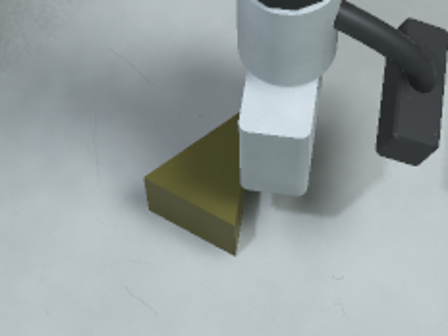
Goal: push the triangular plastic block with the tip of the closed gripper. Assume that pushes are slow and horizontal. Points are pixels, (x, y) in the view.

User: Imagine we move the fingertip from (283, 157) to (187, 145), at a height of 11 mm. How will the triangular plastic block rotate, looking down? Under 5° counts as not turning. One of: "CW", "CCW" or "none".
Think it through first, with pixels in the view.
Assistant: In the view, it goes mostly left.
The center of mass is at (212, 184). Projected to the push's height, it's at (213, 192).
The push's line passes above the center of mass.
Pushing left, above the center of mass, turns it counterclockwise.
Answer: CCW
